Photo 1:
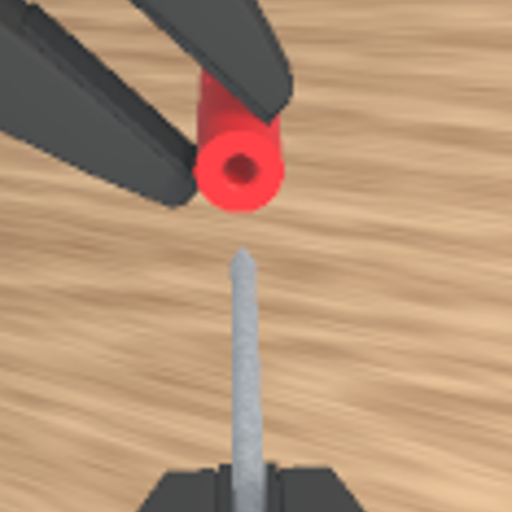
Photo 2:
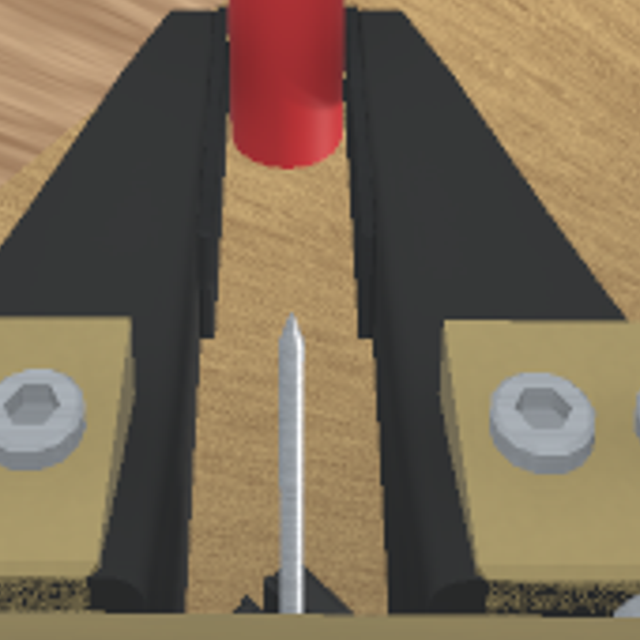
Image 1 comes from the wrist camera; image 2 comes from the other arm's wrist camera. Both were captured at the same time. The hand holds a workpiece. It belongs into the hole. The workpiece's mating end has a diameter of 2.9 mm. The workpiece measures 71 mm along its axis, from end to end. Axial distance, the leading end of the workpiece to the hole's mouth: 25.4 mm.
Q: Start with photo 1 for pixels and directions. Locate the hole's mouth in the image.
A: (239, 172)
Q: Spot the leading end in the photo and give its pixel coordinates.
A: (242, 248)
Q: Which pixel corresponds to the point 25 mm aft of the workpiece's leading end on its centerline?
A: (245, 350)
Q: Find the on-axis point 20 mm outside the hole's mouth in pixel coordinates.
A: (241, 235)
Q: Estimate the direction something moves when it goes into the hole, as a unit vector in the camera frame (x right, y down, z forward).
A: [0.00, -0.41, 0.91]
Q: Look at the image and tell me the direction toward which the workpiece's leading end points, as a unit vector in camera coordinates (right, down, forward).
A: [0.00, -0.41, 0.91]
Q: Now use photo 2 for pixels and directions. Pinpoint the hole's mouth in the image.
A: (286, 131)
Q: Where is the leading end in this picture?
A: (291, 313)
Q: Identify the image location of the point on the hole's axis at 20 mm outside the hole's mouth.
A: (286, 275)
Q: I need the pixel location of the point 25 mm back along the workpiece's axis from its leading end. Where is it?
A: (291, 469)
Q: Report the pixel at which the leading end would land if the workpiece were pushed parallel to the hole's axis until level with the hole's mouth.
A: (291, 133)
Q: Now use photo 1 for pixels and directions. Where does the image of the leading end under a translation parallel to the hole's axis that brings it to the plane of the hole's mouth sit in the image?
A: (240, 167)
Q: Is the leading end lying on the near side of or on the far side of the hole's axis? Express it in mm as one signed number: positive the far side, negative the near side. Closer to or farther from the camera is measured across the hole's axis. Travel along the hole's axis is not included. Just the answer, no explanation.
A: -0.7
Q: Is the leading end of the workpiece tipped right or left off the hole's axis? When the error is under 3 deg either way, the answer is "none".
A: none
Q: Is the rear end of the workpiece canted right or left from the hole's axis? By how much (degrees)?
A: 0.0 deg
